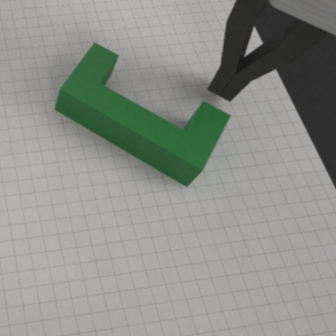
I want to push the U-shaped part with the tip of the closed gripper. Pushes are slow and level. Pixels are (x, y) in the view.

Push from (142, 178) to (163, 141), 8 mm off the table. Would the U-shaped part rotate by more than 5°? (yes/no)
yes
